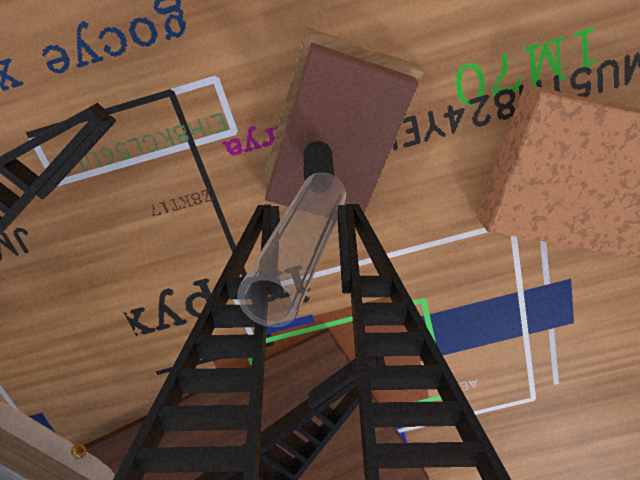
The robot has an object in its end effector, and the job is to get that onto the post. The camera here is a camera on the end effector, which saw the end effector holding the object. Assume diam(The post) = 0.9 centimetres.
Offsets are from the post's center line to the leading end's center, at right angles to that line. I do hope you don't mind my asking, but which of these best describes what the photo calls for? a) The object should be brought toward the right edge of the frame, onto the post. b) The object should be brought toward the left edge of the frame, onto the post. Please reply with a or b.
b
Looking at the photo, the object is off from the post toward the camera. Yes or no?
No
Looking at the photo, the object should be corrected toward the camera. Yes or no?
Yes
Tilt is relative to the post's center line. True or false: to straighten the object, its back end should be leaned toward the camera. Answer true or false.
false
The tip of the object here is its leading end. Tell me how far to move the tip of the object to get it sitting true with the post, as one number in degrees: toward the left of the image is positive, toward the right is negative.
13°
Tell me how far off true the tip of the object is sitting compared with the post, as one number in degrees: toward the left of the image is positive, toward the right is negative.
-13°
